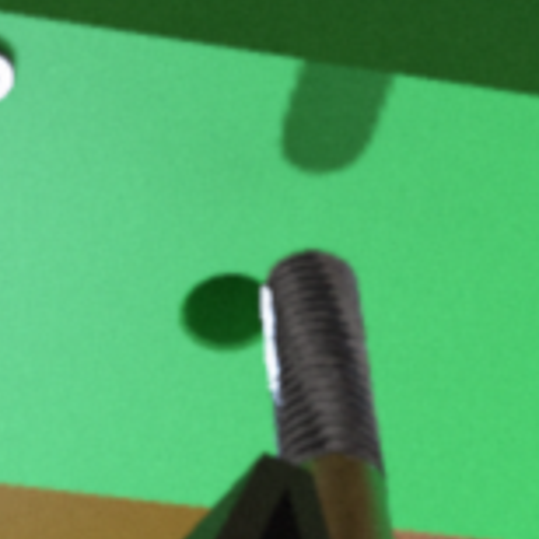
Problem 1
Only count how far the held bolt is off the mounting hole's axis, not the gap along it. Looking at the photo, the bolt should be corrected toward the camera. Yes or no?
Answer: No

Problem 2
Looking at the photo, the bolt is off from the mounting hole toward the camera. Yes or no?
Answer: Yes

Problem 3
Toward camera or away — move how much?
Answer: 10.6 mm away from the camera.

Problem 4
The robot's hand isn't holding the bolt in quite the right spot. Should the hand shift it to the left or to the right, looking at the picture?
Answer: It should shift it to the left.

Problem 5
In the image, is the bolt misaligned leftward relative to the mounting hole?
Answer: No

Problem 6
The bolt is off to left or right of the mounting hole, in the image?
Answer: Right

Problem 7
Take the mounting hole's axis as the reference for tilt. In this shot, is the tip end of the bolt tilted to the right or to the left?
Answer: It's tilted to the right.

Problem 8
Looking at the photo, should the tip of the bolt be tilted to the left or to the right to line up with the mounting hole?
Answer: To the left.

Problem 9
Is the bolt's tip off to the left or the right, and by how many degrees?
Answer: The right, 3°
